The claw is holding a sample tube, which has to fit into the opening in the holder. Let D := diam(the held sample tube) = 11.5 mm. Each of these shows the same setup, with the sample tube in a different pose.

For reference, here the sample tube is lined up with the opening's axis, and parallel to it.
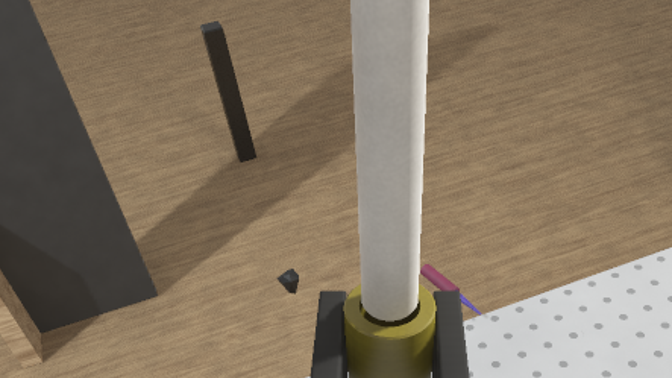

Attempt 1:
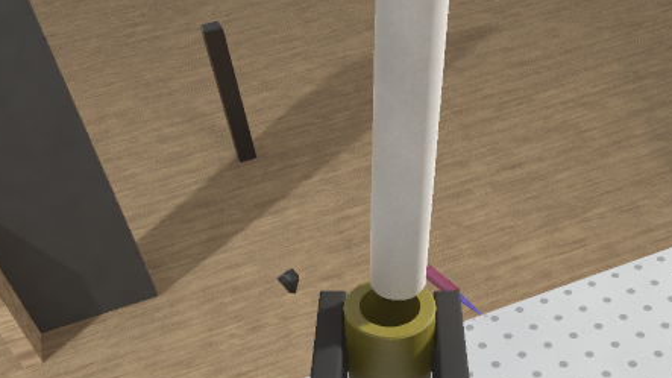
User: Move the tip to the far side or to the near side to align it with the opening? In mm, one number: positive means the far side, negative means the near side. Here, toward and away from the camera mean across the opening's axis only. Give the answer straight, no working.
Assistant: -4
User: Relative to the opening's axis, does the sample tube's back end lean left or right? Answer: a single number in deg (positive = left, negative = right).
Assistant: -2
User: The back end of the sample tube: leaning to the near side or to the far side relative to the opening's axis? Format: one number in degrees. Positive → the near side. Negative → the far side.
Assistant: -5
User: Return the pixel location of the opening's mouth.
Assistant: (389, 305)
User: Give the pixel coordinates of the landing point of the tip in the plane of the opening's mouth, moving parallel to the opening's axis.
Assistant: (397, 293)

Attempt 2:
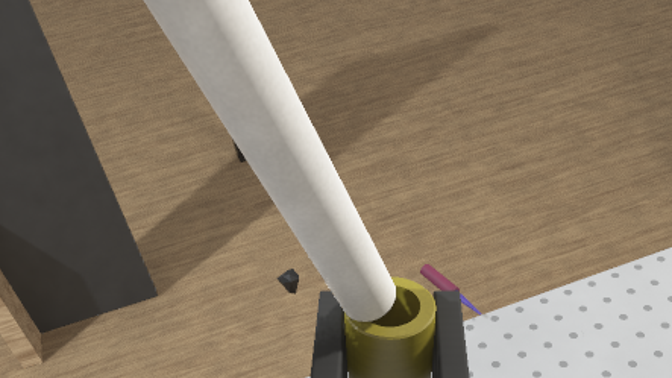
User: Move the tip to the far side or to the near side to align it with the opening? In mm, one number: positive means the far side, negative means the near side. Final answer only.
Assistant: 0
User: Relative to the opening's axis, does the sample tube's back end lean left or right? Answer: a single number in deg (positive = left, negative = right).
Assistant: 18
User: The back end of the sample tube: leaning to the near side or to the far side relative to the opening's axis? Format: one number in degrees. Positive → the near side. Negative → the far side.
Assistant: 12
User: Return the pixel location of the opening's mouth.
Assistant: (389, 305)
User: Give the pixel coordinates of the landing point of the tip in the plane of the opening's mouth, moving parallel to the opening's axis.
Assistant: (370, 307)

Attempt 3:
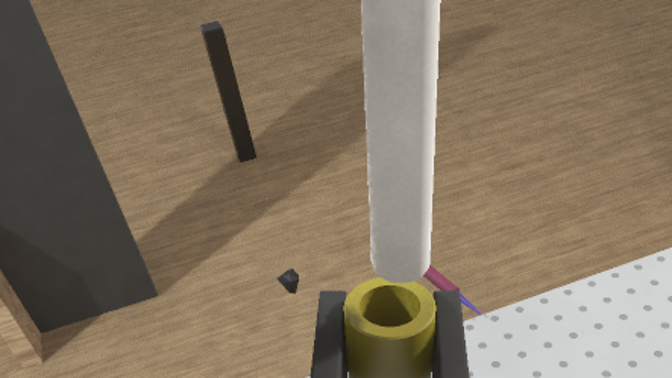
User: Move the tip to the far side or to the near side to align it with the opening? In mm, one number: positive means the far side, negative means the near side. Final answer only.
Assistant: -1
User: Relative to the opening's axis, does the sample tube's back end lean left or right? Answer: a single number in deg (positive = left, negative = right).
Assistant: 1
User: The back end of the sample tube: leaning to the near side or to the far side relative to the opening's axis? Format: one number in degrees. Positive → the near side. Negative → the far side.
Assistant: 2
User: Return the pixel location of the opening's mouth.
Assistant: (389, 305)
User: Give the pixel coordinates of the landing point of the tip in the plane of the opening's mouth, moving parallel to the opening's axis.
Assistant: (400, 301)

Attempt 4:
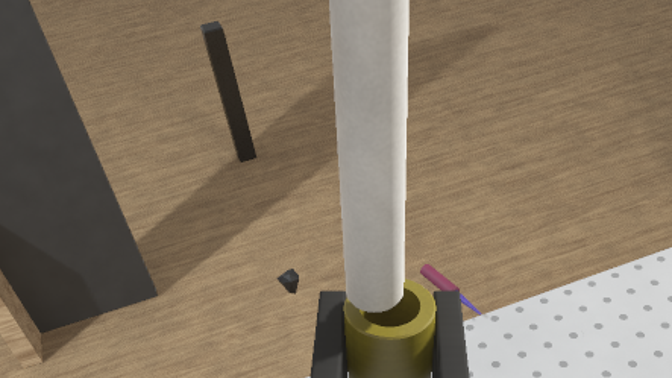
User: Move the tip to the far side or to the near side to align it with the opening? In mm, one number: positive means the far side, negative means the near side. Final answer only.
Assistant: 1
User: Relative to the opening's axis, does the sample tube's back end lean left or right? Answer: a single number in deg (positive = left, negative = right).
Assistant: 0
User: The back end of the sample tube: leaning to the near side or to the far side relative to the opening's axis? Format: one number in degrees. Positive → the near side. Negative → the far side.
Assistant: 0
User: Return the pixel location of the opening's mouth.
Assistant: (389, 305)
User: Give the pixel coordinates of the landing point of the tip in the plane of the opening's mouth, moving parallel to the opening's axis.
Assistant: (375, 309)

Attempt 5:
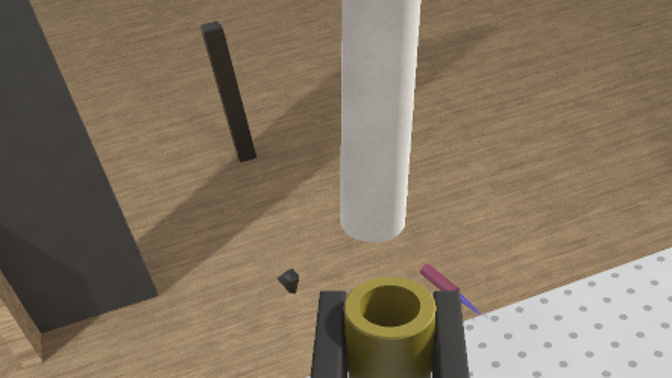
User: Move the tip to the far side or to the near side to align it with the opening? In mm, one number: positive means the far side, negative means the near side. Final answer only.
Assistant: 4
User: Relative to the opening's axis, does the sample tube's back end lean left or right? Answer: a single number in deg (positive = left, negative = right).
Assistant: -3
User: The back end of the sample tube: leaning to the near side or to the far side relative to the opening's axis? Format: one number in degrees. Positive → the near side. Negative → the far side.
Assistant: -7
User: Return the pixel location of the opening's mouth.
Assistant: (389, 305)
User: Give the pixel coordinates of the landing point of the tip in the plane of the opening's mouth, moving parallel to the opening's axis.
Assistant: (374, 318)
